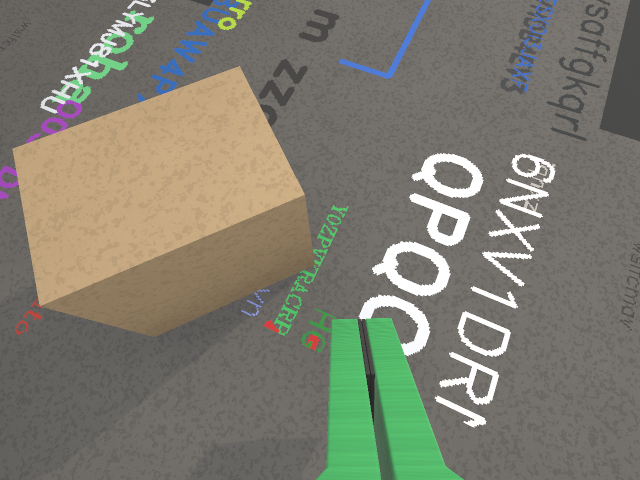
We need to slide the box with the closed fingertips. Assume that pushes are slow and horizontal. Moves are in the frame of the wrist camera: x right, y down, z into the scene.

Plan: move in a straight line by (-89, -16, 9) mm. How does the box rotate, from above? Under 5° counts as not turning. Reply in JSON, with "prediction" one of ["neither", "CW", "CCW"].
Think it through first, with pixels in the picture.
The push goes from (361, 345) to (112, 294).
In the picture, it goes mostly left.
The center of mass is at (192, 217). Projected to the push's height, it's at (197, 223).
The push's line passes below the center of mass.
Pushing left, below the center of mass, turns it clockwise.
Answer: {"prediction": "CW"}
